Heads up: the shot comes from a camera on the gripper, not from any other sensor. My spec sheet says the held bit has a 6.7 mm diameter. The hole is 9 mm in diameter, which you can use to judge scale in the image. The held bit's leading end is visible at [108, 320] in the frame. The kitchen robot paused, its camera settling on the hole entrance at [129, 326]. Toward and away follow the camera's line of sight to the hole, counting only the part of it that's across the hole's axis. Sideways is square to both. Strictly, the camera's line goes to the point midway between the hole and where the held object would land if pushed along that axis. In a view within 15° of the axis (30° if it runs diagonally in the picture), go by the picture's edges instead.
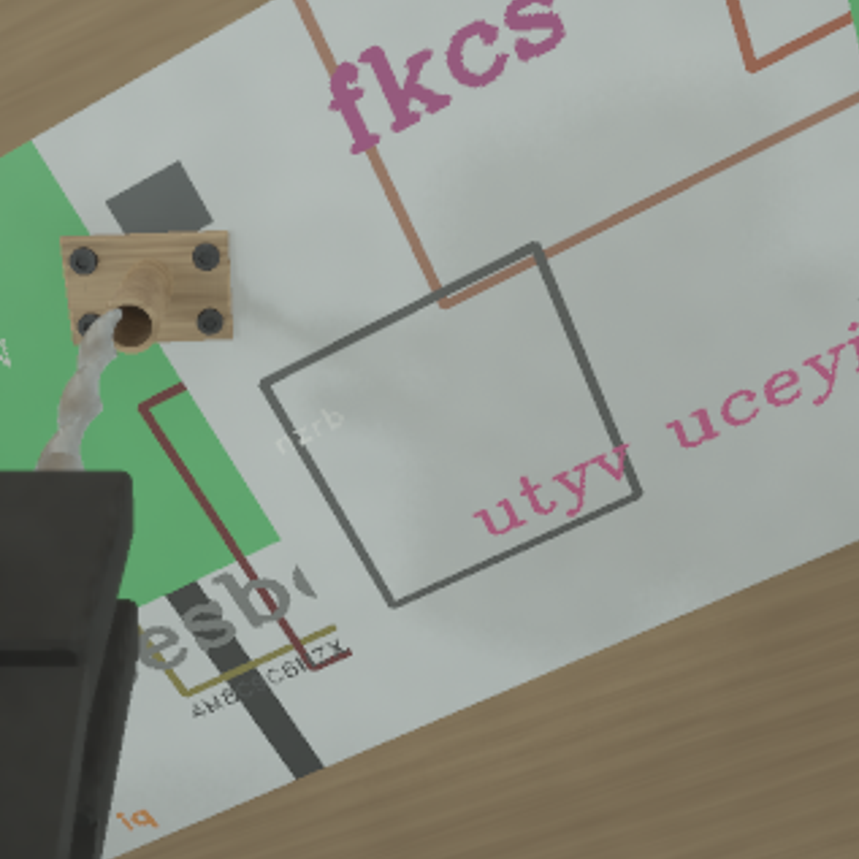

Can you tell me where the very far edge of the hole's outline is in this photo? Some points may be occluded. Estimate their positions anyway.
[119, 344]

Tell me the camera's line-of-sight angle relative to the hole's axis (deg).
20 degrees

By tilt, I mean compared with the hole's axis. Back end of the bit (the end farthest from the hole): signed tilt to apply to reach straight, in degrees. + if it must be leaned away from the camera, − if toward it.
-7°

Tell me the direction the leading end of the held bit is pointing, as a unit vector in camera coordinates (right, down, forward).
[-0.05, -0.47, 0.88]

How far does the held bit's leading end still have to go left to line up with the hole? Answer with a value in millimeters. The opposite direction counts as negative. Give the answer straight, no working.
-4.1

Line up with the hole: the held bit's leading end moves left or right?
right

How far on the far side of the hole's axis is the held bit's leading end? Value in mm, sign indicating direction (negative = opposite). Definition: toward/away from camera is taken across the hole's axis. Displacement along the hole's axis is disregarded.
-1.5

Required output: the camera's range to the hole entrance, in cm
14.8 cm

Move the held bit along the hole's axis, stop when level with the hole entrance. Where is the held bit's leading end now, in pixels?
[113, 310]

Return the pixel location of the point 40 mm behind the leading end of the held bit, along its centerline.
[67, 449]

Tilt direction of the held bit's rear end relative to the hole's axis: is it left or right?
right
